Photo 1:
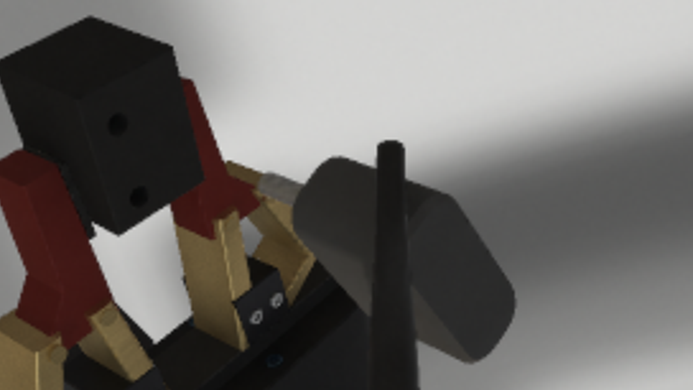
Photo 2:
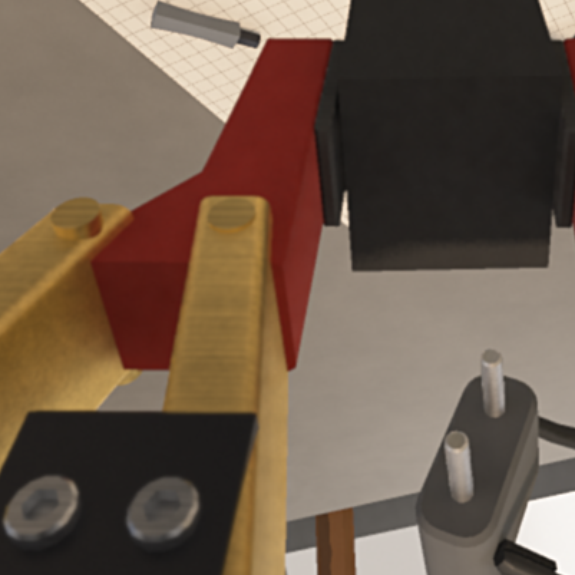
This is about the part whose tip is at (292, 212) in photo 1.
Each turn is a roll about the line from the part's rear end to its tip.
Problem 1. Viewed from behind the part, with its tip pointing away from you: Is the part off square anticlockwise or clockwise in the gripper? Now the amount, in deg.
anticlockwise, 29°
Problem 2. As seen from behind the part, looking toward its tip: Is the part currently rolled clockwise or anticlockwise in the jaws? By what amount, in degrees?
anticlockwise, 29°
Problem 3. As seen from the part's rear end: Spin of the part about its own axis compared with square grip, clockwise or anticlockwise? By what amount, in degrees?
anticlockwise, 29°
